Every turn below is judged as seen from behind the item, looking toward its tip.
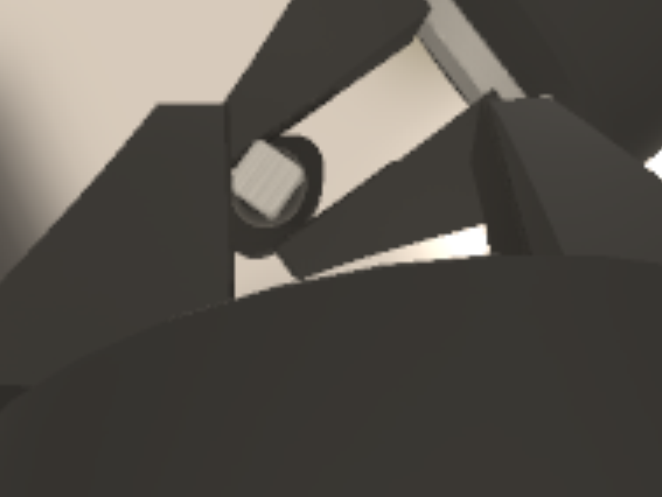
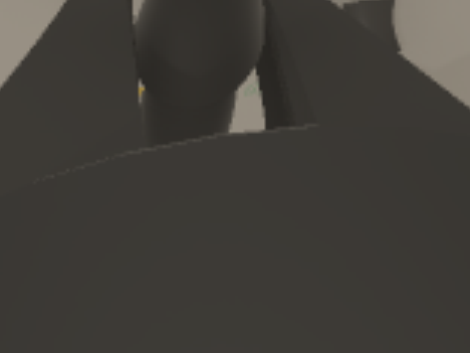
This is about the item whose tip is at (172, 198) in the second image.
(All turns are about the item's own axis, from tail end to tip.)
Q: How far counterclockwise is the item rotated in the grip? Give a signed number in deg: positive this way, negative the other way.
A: -18.5
